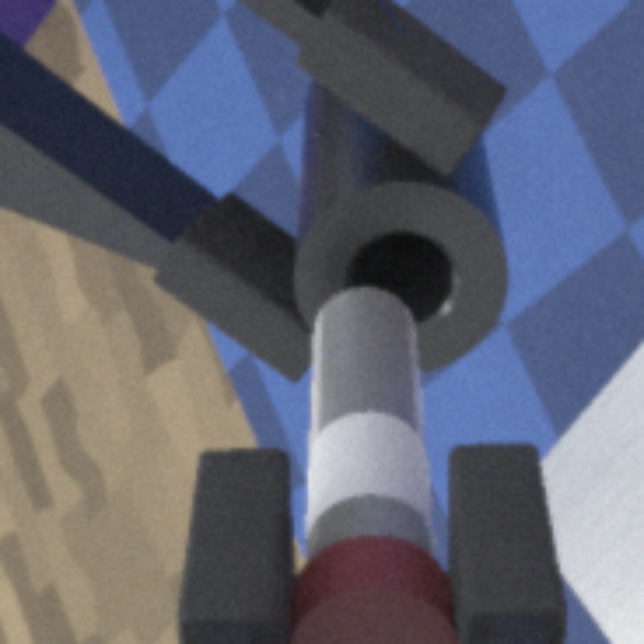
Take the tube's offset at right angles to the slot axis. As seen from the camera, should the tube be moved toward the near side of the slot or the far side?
near
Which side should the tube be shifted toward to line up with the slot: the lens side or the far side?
the lens side
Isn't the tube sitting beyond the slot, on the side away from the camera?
Yes
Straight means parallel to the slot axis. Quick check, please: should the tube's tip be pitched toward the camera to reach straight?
Yes
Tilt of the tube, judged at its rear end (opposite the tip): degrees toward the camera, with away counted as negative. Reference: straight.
3°
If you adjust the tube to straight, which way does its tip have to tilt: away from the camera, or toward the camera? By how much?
Toward the camera, 3 degrees
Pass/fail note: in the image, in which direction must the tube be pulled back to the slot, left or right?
Right
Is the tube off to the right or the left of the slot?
It's off to the left.
